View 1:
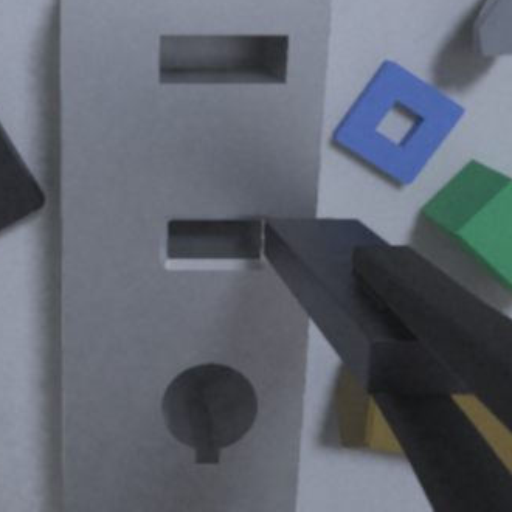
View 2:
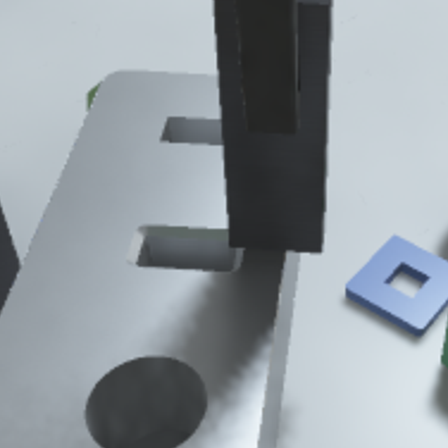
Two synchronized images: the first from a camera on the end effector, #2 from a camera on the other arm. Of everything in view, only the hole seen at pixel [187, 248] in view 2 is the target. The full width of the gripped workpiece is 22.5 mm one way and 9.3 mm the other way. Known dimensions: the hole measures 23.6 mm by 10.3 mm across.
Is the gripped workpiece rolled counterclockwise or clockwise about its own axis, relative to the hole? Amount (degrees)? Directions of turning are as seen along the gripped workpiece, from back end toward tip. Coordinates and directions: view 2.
0°
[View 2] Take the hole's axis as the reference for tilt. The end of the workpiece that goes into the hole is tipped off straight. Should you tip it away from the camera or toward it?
away
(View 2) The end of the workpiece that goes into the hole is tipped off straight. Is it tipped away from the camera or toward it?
toward
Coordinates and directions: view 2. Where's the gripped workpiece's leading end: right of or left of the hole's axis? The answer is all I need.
right
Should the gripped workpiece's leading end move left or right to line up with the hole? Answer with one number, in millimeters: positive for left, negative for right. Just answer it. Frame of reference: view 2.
+22.1
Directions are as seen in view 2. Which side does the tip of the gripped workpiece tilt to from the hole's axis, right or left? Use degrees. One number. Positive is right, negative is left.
-1
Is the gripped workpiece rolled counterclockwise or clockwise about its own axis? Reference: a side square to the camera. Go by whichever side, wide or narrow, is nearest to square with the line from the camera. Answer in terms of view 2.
clockwise
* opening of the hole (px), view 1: (216, 242)
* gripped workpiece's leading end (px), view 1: (309, 236)
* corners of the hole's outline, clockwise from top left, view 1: (168, 222), (265, 222), (263, 262), (167, 262)
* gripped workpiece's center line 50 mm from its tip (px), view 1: (395, 322)
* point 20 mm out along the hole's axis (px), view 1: (231, 273)
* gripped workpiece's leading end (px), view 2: (277, 238)
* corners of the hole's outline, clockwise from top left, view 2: (143, 230), (238, 235), (232, 266), (134, 260)
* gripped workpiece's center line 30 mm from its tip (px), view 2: (276, 140)
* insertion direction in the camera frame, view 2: [-0.05, 0.72, 0.70]
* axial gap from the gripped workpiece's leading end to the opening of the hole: 2.8 mm
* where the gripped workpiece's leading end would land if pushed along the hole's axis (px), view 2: (278, 245)
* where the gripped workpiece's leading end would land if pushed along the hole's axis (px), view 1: (306, 232)
